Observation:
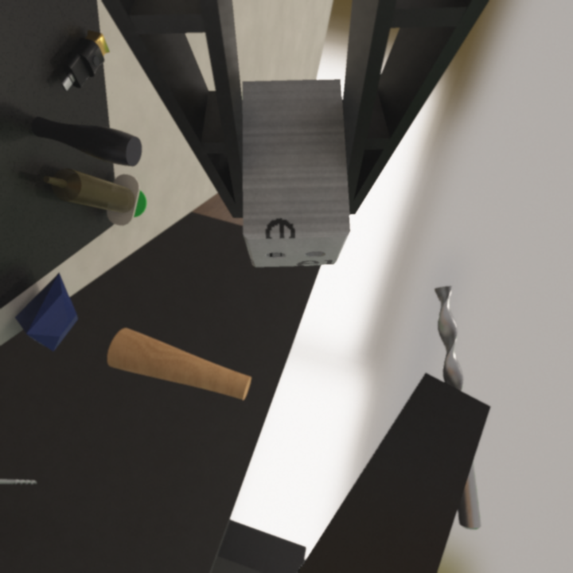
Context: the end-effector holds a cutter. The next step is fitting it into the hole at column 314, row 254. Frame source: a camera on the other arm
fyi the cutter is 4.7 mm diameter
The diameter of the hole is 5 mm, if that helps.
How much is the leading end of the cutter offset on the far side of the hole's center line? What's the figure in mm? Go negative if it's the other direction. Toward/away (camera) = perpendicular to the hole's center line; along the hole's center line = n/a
9.1

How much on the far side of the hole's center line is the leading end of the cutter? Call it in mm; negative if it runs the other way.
9.1

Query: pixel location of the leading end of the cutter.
[442, 287]

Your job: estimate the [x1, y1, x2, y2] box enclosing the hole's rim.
[305, 251, 324, 257]

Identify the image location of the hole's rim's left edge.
[305, 255]

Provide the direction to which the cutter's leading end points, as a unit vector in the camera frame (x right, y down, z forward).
[-0.03, -0.98, 0.21]

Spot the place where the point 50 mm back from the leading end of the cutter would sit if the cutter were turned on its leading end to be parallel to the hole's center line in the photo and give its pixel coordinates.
[466, 497]

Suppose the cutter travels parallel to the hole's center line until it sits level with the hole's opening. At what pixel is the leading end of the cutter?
[438, 252]
